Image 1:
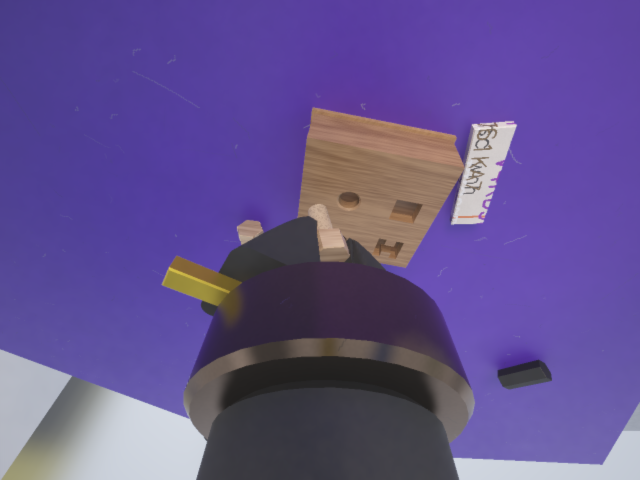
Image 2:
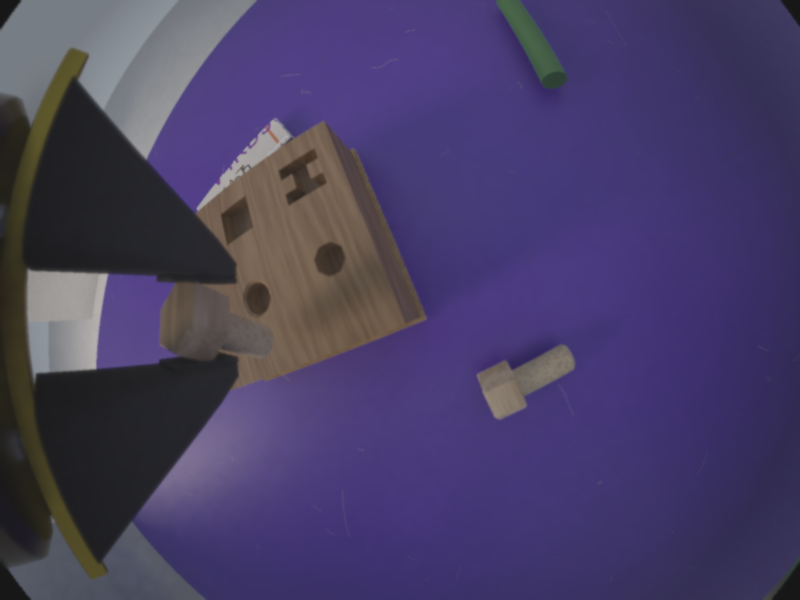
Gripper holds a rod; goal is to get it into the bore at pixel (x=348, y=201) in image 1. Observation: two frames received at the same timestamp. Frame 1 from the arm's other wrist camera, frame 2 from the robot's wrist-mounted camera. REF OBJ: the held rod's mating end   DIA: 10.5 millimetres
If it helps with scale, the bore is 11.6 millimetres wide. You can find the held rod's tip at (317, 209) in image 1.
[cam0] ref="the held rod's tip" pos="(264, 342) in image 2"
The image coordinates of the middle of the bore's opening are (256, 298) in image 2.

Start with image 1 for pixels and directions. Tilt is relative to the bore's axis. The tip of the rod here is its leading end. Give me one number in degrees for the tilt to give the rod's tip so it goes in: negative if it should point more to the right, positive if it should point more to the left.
-18.3°

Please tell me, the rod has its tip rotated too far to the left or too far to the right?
Too far to the left.

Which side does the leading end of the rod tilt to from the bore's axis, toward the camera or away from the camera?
toward

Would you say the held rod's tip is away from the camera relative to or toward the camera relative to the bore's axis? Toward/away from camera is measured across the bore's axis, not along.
away

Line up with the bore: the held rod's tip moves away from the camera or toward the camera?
toward
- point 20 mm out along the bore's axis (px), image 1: (347, 225)
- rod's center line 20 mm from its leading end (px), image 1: (324, 237)
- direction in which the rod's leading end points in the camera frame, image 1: [-0.20, -0.74, 0.64]
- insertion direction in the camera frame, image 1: [0.11, -0.71, 0.70]
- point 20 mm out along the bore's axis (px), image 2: (215, 298)
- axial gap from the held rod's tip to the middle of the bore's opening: 7.8 mm
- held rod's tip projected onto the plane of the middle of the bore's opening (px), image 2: (278, 339)
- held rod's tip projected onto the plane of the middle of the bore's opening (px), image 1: (318, 200)
